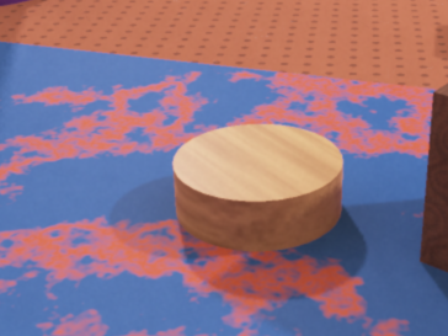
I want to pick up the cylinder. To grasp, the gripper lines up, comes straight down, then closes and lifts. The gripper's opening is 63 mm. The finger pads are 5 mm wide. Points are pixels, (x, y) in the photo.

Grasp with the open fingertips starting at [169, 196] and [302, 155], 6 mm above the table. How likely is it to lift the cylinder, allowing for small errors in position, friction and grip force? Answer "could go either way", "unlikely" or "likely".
could go either way
